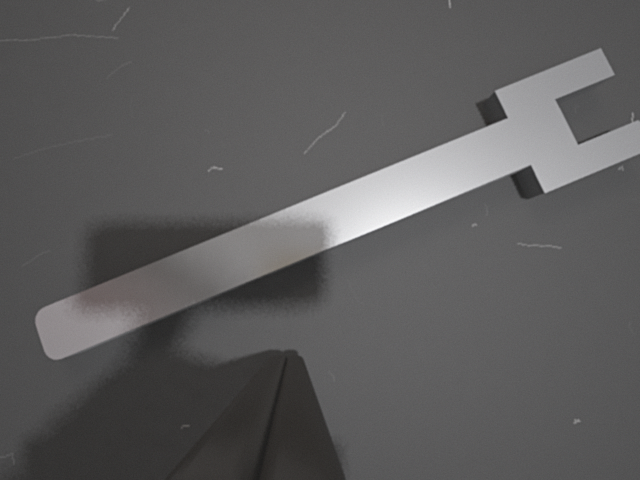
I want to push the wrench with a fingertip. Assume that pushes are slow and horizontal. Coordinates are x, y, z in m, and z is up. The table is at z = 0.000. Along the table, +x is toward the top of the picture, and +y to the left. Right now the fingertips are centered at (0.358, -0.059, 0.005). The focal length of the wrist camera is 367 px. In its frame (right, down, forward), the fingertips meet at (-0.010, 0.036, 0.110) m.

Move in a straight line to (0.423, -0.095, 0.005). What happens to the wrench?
It slides along with almost no turn.

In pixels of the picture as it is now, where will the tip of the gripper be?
(403, 151)

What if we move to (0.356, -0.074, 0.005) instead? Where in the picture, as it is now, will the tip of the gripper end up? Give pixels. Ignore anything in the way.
(336, 371)

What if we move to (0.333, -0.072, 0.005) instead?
(331, 450)

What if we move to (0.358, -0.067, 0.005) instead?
(315, 361)

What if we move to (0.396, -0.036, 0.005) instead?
(213, 237)
